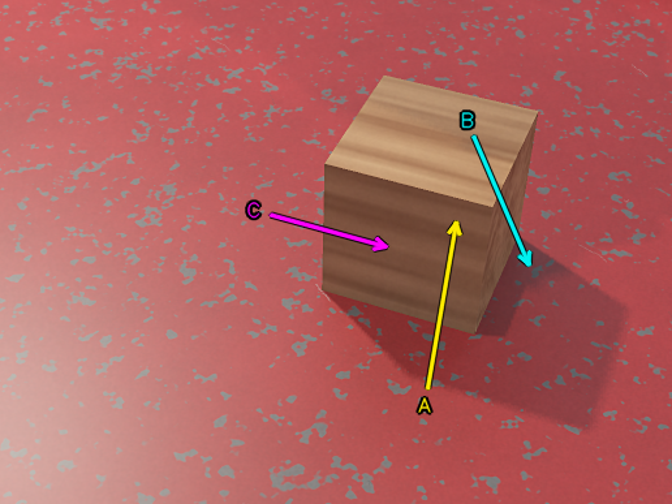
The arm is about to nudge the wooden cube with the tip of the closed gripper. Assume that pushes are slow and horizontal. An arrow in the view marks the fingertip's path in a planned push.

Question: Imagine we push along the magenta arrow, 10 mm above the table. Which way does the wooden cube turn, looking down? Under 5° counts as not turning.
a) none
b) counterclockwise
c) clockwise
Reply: b

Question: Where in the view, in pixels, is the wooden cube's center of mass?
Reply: (428, 202)

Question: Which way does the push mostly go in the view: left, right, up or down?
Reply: right
